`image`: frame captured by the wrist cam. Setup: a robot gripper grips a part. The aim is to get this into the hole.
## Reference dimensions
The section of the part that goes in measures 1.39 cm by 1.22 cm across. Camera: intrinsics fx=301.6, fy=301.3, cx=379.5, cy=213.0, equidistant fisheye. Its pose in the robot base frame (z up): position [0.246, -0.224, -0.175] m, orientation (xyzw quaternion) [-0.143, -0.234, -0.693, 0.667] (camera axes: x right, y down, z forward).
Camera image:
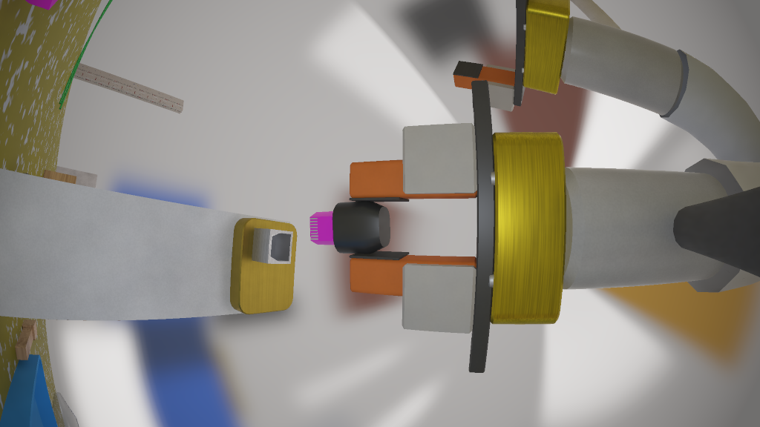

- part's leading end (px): x=318, y=228
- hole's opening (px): x=280, y=247
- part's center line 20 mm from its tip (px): x=359, y=227
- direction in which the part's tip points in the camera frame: [-0.92, 0.04, 0.38]
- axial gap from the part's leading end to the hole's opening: 28.7 mm
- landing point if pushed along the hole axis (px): x=275, y=226
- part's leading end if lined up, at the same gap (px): x=323, y=251
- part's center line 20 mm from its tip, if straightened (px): x=355, y=229
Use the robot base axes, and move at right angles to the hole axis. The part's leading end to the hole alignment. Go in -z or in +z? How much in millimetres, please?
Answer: 4.4 mm +z
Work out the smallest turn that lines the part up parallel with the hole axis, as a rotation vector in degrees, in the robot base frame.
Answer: [8, 0, 4]
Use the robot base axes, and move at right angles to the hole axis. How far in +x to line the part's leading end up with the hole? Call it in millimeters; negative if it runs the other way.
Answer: 10.0
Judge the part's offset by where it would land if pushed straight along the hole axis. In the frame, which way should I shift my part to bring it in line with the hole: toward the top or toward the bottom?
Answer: bottom
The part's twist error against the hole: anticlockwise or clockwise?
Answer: The twist error is anticlockwise.
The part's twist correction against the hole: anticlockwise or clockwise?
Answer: The twist correction is clockwise.
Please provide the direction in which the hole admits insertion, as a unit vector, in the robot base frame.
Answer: [0.00, 1.00, 0.00]
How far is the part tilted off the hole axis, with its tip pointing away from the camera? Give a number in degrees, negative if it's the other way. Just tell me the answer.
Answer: -8.2
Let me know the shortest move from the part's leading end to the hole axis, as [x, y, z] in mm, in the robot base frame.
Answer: [10.0, 0.0, 4.4]
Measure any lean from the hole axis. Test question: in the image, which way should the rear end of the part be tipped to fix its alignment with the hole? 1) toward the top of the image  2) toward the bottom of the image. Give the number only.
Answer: 2
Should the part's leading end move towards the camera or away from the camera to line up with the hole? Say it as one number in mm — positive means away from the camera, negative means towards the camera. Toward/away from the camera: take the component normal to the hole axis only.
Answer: 4.3
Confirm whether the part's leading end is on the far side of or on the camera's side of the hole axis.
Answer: camera's side
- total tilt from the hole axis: 8.8°
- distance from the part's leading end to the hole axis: 10.9 mm
